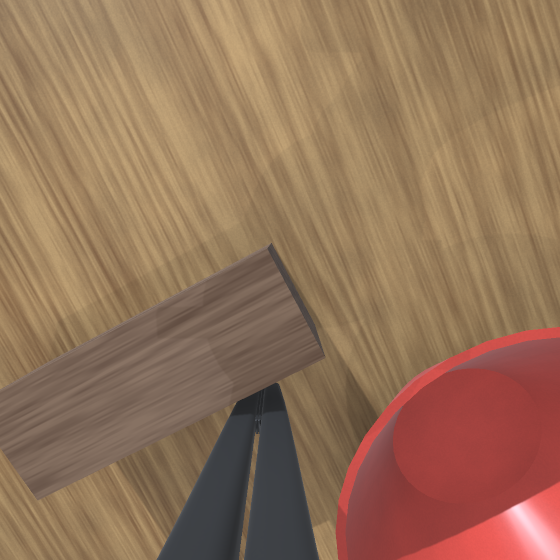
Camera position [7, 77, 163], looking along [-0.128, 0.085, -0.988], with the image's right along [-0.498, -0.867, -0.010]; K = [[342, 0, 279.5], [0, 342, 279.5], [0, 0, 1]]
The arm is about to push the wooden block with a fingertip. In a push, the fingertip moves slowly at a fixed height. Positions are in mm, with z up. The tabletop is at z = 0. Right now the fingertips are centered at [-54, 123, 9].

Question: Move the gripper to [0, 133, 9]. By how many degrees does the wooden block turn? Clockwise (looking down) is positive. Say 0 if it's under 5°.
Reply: -34
